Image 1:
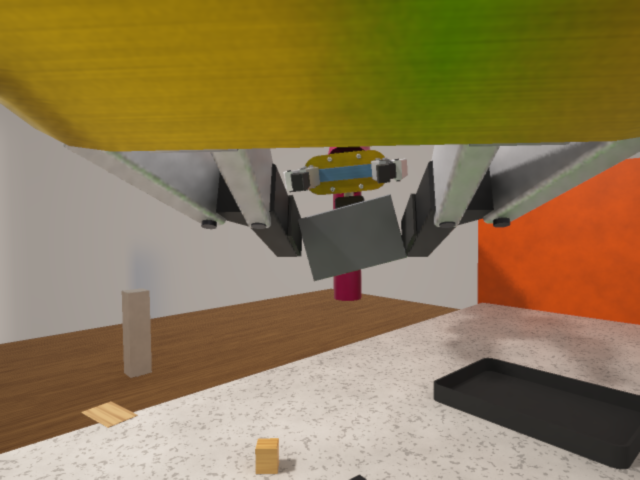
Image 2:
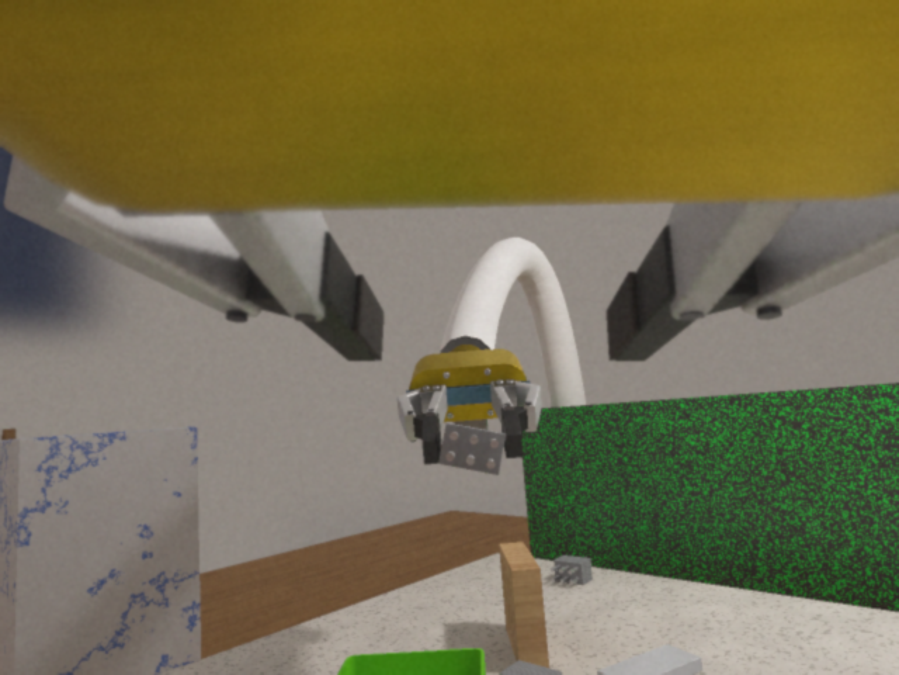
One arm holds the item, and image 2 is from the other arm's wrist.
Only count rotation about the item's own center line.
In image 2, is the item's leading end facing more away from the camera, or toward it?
Toward

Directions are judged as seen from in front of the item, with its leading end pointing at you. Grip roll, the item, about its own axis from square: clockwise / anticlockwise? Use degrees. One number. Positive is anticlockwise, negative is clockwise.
-15
